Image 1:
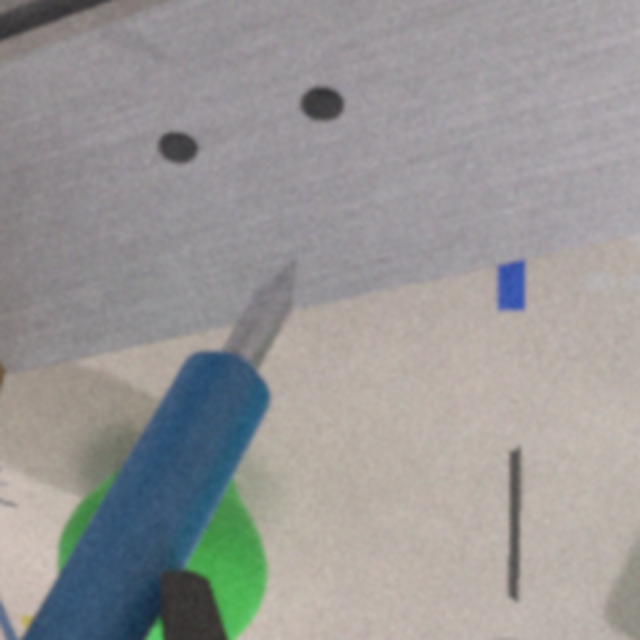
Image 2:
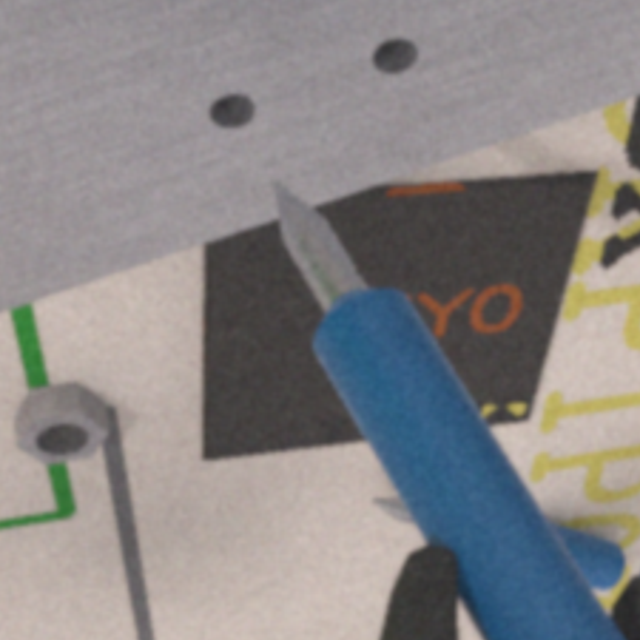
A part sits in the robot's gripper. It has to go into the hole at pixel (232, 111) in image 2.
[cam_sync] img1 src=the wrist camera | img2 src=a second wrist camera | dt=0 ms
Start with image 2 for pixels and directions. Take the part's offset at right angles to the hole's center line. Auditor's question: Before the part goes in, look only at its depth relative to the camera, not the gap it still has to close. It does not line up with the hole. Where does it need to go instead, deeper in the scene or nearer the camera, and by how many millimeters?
Deeper in the scene, 5.8 mm

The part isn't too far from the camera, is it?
No, it isn't.

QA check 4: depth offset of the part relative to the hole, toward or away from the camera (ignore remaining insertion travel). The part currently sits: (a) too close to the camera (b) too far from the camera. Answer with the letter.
a

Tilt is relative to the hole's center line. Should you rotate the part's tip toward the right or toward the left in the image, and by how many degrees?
Toward the right, 15°

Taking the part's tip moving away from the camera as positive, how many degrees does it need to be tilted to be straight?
4°

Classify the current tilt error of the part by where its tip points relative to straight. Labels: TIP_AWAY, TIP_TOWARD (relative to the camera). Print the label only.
TIP_TOWARD

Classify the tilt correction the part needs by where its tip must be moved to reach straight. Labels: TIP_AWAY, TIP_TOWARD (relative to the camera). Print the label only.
TIP_AWAY

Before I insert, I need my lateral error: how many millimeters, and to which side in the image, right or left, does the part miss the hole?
2.3 mm, right

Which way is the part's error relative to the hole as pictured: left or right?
Right

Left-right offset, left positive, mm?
-2.3 mm
